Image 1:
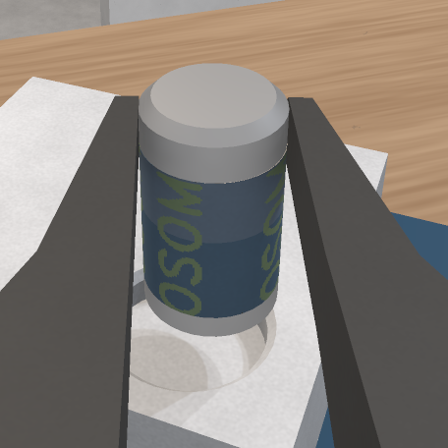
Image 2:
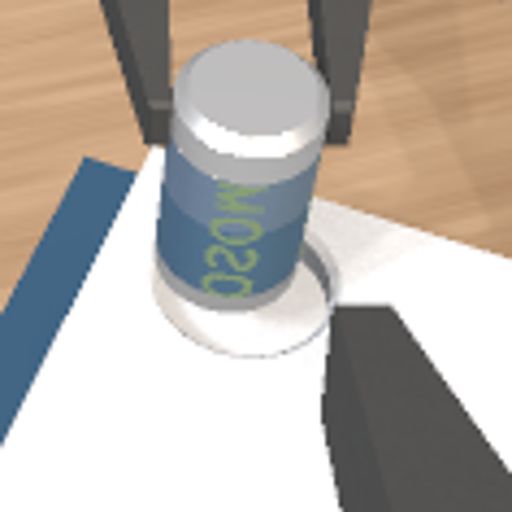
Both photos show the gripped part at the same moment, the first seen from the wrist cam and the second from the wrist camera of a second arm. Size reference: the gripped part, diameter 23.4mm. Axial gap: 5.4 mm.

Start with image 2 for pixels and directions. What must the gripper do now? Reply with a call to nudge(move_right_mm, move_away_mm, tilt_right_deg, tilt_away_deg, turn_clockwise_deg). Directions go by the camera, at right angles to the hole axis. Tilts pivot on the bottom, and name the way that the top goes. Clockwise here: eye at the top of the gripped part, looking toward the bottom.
nudge(3.8, 1.4, -1, 0, 0)
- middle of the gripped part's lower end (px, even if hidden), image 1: (210, 295)
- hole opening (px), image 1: (187, 320)
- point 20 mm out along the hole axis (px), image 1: (189, 234)
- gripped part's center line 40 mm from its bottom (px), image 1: (213, 102)
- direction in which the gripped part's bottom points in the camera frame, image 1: [0.02, 0.87, 0.49]
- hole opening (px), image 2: (245, 279)
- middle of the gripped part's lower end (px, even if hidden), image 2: (224, 262)
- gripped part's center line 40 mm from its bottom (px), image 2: (252, 95)
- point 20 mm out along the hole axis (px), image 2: (257, 201)
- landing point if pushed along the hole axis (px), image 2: (221, 283)
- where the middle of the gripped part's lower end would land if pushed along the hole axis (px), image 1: (209, 317)
